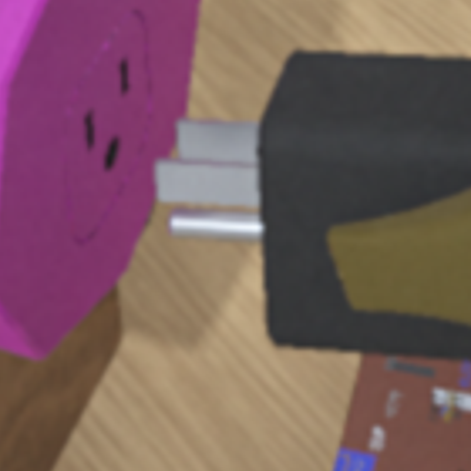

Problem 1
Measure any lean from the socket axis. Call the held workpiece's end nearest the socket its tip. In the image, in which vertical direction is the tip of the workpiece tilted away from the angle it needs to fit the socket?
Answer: Down
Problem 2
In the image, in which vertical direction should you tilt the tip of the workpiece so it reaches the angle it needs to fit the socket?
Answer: Up
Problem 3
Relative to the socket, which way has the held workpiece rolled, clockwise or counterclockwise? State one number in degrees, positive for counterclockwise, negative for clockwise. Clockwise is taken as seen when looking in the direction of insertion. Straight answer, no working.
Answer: -16
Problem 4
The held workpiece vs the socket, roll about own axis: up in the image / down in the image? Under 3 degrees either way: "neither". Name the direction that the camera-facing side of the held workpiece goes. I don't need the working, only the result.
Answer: Up
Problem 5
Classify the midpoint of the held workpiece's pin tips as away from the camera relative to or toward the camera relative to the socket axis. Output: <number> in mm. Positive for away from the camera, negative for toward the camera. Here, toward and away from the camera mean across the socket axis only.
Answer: -4
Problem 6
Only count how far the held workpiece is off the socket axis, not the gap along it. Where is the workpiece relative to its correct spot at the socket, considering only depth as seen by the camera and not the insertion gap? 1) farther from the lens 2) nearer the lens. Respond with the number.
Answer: 2
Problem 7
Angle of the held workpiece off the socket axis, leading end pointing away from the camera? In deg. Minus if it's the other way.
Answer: -3
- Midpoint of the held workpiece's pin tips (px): (169, 188)
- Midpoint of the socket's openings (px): (109, 126)
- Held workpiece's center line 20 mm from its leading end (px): (299, 196)
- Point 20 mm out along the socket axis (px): (229, 157)
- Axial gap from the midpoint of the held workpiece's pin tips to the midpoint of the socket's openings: 13 mm
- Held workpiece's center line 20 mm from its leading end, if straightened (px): (293, 222)
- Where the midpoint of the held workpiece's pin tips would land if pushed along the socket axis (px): (90, 167)
